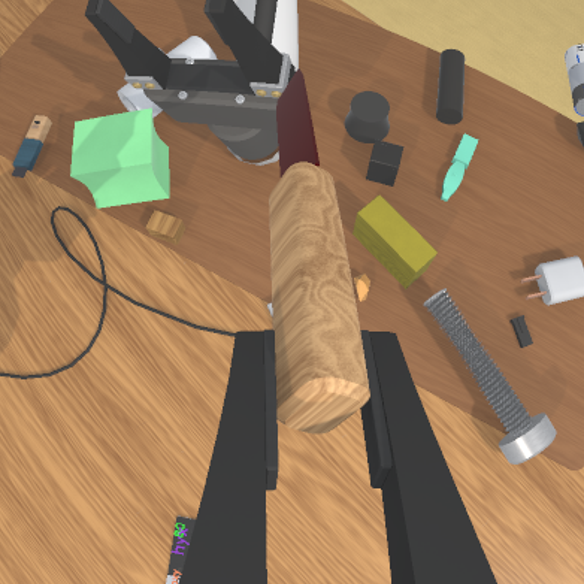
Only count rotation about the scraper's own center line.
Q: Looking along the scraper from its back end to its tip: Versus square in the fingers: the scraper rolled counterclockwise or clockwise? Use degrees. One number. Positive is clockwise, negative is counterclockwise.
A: +27

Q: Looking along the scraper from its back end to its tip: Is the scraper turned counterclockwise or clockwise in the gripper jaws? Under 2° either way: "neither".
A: Clockwise
